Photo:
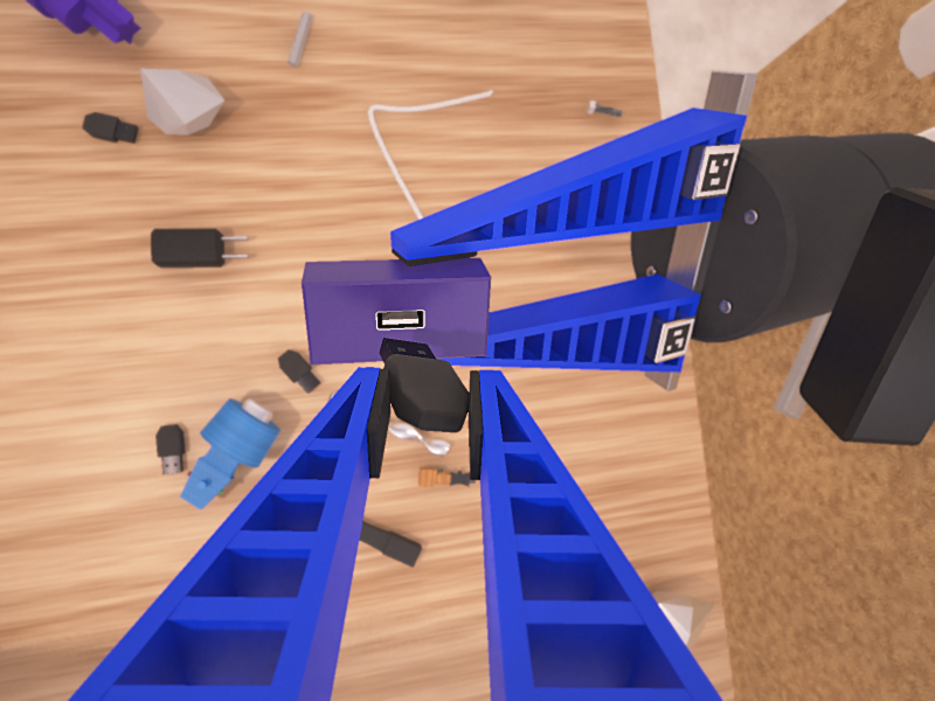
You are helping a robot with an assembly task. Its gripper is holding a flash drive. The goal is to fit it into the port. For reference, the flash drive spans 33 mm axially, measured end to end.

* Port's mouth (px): (400, 319)
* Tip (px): (403, 348)
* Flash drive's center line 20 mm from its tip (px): (425, 389)
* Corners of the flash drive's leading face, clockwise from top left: (383, 337), (427, 343), (422, 358), (378, 353)
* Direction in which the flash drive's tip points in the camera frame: [-0.34, -0.47, 0.82]
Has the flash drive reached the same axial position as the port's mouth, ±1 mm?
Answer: No
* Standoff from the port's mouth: 11.3 mm
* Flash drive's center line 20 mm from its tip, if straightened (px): (409, 391)
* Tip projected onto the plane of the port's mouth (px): (400, 328)
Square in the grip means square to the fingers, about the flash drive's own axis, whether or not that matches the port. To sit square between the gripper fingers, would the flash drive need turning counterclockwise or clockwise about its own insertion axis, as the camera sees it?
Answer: Counterclockwise
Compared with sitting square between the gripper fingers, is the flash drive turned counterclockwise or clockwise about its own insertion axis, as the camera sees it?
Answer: Clockwise
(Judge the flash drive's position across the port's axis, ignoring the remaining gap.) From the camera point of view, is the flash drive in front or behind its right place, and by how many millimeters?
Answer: Behind, 2.5 mm
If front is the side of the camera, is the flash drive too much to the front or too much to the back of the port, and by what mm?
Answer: Too much to the back, 2.5 mm.
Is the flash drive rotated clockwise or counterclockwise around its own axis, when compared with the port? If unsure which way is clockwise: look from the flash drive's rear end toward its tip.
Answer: Clockwise
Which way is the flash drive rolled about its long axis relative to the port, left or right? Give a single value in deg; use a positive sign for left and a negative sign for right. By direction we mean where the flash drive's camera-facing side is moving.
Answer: -17
